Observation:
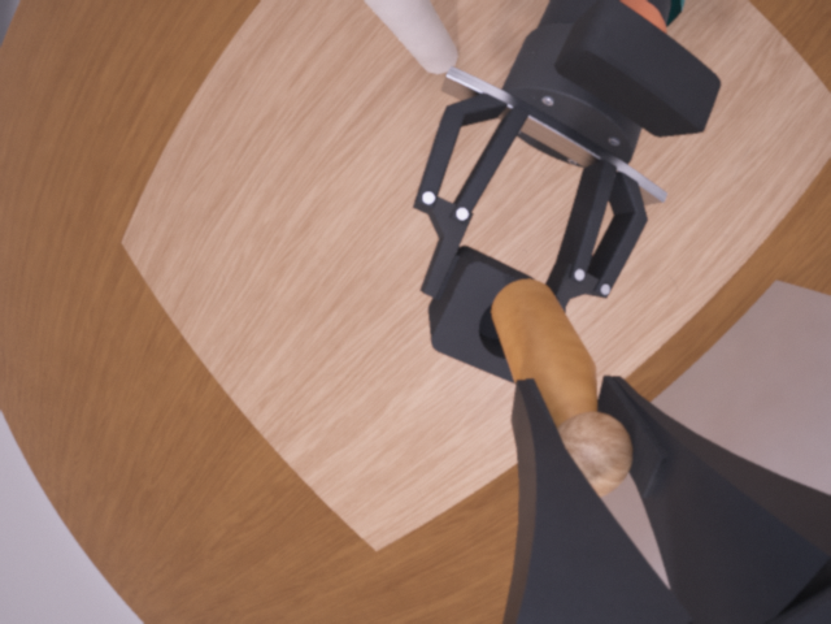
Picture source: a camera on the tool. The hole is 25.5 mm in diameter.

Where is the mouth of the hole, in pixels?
x=511, y=328

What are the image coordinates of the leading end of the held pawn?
x=523, y=307

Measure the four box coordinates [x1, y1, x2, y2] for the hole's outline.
[478, 295, 543, 359]

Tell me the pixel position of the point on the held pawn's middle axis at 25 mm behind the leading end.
x=545, y=353

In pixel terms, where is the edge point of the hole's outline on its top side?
x=514, y=295

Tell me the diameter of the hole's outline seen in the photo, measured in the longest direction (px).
67

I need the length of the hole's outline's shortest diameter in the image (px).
61

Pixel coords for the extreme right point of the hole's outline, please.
x=543, y=327

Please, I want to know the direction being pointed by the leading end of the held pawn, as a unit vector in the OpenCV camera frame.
[-0.04, -0.53, 0.85]

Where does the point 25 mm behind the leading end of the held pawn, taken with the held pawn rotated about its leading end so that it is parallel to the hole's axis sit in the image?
x=544, y=333

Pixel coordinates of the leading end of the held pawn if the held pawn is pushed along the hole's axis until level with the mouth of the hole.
x=512, y=294

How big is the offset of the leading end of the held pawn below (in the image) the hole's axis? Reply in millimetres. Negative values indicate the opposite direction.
-13.0

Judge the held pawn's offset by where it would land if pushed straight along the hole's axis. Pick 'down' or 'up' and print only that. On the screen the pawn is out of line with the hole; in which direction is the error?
up

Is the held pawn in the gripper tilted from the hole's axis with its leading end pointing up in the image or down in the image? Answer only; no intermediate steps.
Up

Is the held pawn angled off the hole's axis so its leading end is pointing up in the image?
Yes

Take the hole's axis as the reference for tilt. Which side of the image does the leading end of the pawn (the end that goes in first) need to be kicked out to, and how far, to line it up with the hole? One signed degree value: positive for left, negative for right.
-2.5°

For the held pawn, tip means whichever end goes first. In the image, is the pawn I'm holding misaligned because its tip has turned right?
No
